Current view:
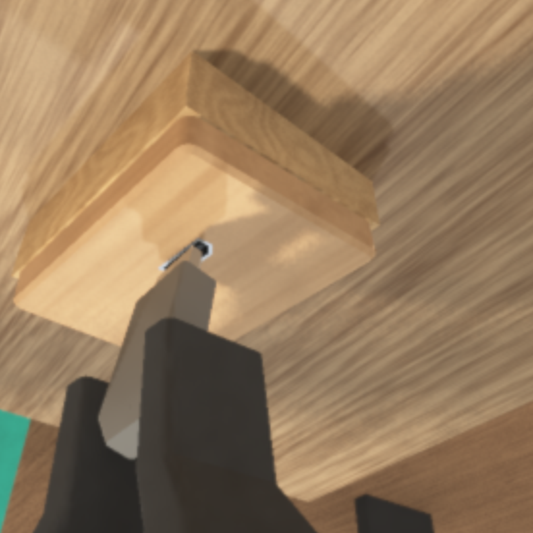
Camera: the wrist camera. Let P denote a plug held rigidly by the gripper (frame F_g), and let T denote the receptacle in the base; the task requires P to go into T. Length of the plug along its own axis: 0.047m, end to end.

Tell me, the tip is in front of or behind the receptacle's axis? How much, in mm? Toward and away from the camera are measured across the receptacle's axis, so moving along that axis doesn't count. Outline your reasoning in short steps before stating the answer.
Tip at (182, 266), receptacle at (188, 258)
Gap along the axis ≈ 3.1 mm
Pushed straight in, it lands at (182, 255)
Its miss has a component of 2.7 px toward the viewer
Scale that way ≈ 2.45 px/mm
Offset = 2.7 / 2.45 = 1.1 mm
Answer: in front, 1.1 mm

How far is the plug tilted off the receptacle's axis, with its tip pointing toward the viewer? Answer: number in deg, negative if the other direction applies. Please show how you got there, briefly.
If it were straight, the plug would be seen about 55° from end-on
It's seen about 42° from end-on
Its rear end leans 55 - 42 = 13° toward the viewer, so its tip points away from the viewer
Answer: -13

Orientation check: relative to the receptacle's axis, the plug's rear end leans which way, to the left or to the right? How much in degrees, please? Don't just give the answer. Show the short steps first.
Tip at (182, 266)
30 mm back along its center line: (156, 364)
If it were straight, that would be at (178, 385)
The difference has a component of 21.5 px to the left
At about 4.92 px/mm, that's 21.5 / 4.92 = 4.4 mm
Its rear end leans asin(4.4 / 30) = 8° that way, so its tip points to the right
Answer: left, 8 degrees

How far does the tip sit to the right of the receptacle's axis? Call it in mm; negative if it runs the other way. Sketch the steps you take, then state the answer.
Tip at (182, 266), receptacle at (188, 258)
Gap along the axis ≈ 3.1 mm
Pushed straight in, it lands at (182, 255)
Its miss has a component of 5.8 px to the left
Scale that way ≈ 4.12 px/mm
Offset = 5.8 / 4.12 = 1.4 mm
Answer: -1.4

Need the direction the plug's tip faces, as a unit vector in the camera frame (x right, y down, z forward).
[0.15, -0.55, 0.82]

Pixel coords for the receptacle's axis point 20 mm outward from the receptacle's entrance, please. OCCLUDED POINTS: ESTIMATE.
(186, 331)

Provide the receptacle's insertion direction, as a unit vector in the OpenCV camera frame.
[0.01, -0.74, 0.68]

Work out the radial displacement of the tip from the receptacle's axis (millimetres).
1.8 mm
